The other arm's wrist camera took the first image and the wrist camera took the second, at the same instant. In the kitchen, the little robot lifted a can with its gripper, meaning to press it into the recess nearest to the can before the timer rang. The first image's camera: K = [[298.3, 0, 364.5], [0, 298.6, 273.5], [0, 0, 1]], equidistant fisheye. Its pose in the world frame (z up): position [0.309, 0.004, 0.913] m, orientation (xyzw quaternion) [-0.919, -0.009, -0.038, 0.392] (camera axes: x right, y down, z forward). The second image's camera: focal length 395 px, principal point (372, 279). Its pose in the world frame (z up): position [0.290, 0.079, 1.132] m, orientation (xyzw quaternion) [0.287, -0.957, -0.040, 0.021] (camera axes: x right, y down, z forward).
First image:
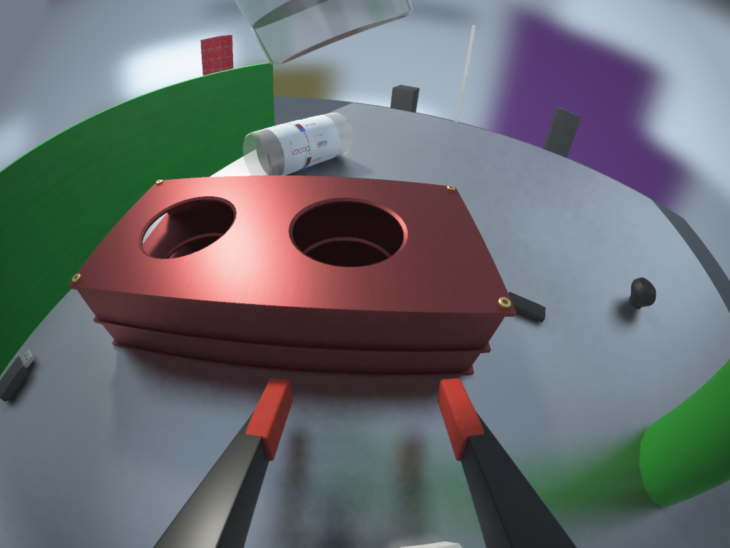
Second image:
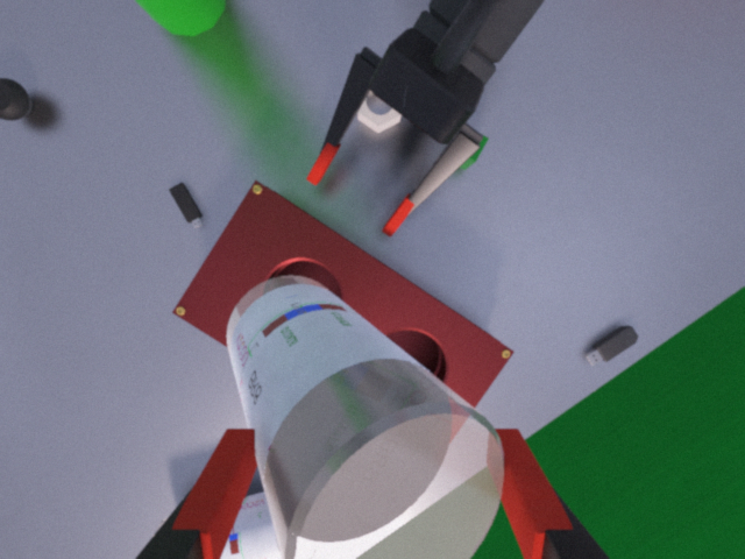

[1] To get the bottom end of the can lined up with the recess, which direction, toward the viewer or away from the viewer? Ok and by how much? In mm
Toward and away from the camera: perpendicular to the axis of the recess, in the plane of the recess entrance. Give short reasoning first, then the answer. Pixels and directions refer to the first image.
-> The first image: leading end at (341, 36), recess at (348, 226)
The second image: leading end at (287, 330), recess at (302, 300)
Let g be the gap along the axis, d the offset away from the first image's camera, and s the offset to the right in the first image
s ≈ -8.1 mm
In the first image it looks 82.0 mm out along the axis: 0.82 g + 0.57 d + 0.02 s = 82.0
In the second image it looks 17.0 mm out along the axis: 0.21 g + 0.93 d + 0.29 s = 17.0
Solving: g = 101.7 mm, d = -2.2 mm
=> away, 2.2 mm

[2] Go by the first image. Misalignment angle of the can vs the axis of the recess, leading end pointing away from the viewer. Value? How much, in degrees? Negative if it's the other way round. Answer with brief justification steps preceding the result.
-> If it were straight, the can would be seen about 92° from end-on
It's seen about 88° from end-on
Its rear end leans 92 - 88 = 4° toward the viewer, so its leading end points away from the viewer
=> +4

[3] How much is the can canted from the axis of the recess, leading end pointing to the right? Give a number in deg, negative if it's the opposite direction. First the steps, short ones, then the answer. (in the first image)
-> Leading end at (341, 36)
10 mm back along its center line: (332, 16)
If it were straight, that would be at (343, 14)
The difference has a component of 10.5 px to the left
At about 2.45 px/mm, that's 10.5 / 2.45 = 4.3 mm
Its rear end leans asin(4.3 / 10) = 25° that way, so its leading end points to the right
=> +25
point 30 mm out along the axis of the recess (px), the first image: (351, 179)
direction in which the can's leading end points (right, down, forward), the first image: [0.36, 0.61, 0.71]
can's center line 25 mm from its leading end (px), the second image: (298, 348)
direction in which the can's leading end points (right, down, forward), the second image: [-0.42, -0.24, 0.88]
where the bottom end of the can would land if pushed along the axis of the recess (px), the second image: (312, 303)
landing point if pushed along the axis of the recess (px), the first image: (334, 228)

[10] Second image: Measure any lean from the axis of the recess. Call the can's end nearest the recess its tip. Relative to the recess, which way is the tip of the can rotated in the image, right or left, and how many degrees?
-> Left, 24 degrees

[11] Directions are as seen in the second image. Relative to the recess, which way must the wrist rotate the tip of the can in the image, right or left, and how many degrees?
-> Right, 24 degrees
